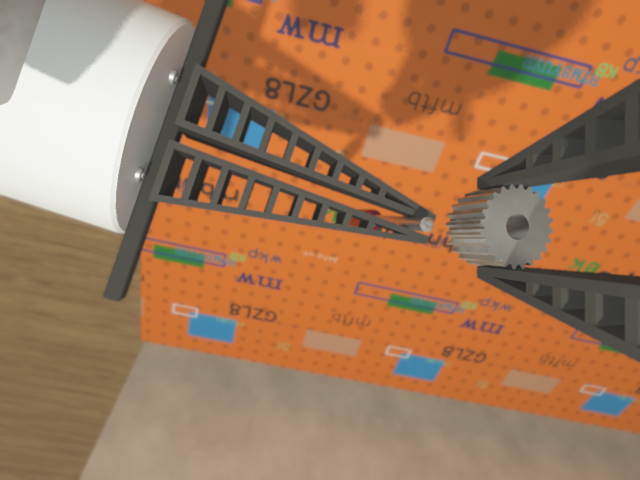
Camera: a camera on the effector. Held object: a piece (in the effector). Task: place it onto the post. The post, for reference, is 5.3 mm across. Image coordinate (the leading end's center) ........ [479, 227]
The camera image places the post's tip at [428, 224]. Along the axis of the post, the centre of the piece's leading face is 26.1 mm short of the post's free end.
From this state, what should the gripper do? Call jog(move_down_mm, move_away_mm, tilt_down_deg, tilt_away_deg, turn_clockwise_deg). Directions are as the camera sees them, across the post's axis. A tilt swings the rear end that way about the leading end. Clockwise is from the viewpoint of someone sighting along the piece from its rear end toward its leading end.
jog(0.2, -4.3, 4, -4, 0)
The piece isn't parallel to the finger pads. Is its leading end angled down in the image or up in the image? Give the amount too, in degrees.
0°
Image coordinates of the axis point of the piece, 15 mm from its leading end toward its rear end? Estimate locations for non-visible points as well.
[512, 226]
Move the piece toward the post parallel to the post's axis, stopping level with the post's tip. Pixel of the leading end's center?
[440, 224]
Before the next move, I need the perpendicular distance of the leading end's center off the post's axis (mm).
4 mm
